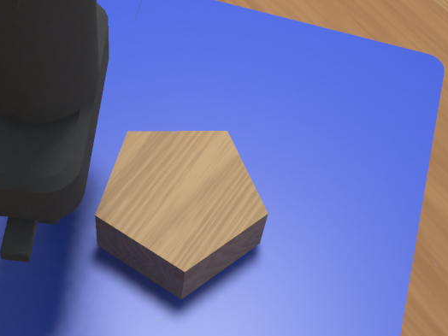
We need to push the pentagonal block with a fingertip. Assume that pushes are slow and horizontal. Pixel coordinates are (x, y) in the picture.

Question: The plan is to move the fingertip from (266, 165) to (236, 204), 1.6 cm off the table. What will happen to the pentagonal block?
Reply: It slides, and turns clockwise by about 25° (seen from above).
